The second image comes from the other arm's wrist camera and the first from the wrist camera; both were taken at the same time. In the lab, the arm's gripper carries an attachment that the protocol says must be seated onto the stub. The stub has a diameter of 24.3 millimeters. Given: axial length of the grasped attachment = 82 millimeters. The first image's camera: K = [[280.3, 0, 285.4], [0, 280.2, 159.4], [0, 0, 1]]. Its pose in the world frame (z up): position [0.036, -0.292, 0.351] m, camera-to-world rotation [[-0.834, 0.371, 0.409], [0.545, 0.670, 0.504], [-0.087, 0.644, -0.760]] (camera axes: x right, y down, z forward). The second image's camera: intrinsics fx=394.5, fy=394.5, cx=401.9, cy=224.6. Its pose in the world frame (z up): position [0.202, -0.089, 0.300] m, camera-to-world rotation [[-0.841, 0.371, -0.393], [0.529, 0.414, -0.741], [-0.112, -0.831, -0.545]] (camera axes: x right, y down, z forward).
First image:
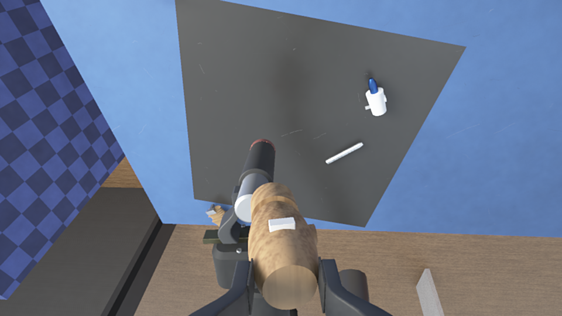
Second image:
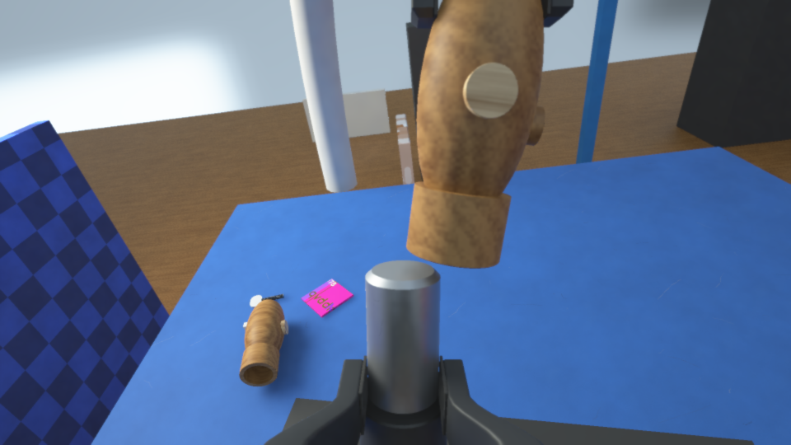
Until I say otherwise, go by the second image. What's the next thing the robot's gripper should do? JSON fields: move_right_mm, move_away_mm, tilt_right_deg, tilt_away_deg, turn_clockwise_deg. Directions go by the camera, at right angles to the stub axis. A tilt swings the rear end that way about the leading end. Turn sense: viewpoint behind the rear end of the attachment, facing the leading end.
{"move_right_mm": -16.2, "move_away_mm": -8.9, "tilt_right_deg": -7, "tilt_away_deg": 0, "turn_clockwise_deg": 0}
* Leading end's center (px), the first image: [272, 202]
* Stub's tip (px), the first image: [250, 210]
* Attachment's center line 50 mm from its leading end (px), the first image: [281, 244]
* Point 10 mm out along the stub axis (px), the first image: [249, 217]
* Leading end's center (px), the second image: [452, 252]
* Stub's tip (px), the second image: [402, 269]
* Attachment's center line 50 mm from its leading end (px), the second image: [476, 99]
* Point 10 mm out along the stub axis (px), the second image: [402, 239]
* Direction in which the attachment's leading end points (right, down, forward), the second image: [-0.12, 0.97, 0.21]
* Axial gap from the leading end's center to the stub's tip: 3.3 mm
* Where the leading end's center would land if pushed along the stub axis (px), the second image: [452, 262]
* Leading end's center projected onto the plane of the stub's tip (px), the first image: [272, 200]
